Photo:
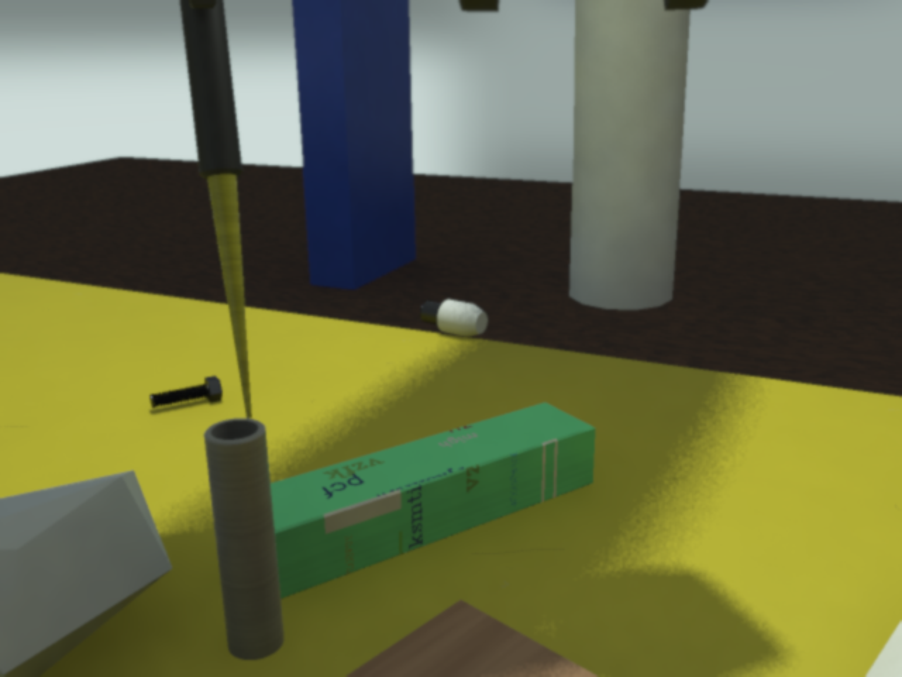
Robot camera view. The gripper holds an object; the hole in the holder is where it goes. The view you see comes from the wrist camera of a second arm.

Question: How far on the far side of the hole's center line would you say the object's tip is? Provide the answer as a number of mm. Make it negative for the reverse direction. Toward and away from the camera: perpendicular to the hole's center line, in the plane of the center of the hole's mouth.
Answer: 0.4

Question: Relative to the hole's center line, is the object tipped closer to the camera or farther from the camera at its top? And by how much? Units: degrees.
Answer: 19° farther

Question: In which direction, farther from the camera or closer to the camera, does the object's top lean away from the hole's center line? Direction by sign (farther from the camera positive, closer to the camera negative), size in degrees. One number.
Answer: 19

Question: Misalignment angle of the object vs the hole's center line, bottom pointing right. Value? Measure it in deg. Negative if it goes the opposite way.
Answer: 1
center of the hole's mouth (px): (234, 429)
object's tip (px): (249, 418)
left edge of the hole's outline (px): (210, 432)
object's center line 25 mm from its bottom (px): (236, 307)
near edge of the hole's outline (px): (235, 439)
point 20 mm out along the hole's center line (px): (226, 346)
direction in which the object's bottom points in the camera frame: [0.11, 0.99, 0.01]
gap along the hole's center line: 2.3 mm
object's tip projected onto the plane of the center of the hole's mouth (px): (250, 427)
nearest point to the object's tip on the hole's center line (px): (233, 420)
